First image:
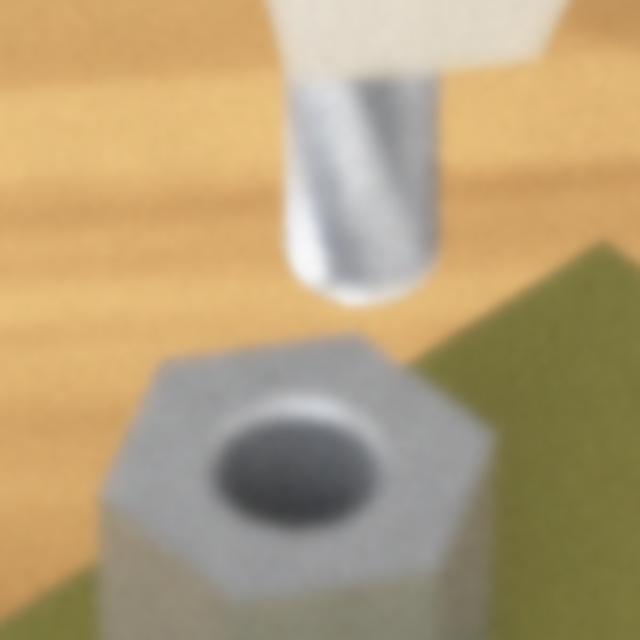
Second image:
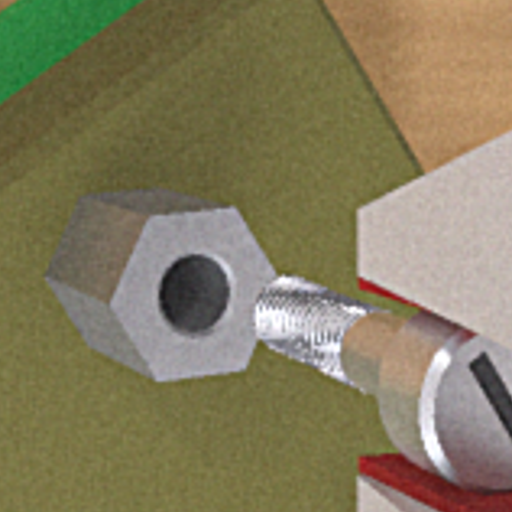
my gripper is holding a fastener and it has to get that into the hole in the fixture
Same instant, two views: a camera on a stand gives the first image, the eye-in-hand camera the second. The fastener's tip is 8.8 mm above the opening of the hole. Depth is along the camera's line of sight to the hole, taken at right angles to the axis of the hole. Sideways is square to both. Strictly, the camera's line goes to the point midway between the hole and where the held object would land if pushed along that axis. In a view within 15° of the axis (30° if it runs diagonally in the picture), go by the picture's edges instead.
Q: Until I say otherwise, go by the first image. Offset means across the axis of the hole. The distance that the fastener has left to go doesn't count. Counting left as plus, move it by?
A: 2.0 mm
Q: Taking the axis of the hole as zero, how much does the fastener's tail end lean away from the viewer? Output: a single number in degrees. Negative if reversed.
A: -2
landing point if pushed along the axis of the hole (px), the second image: [224, 290]
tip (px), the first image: [364, 253]
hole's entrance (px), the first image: [297, 463]
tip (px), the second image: [284, 311]
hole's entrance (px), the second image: [197, 294]
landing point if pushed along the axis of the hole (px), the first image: [360, 453]
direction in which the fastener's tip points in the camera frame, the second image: [-0.26, -0.02, 0.97]
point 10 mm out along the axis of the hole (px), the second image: [264, 319]
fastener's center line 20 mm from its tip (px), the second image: [452, 384]
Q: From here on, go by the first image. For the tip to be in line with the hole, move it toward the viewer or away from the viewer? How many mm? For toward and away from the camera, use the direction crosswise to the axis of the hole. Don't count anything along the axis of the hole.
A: toward, 0.5 mm
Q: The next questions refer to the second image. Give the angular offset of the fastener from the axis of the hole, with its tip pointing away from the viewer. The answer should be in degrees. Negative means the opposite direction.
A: 1
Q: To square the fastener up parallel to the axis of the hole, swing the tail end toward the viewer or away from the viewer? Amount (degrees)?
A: away, 1°
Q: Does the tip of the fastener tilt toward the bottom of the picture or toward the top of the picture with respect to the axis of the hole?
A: up
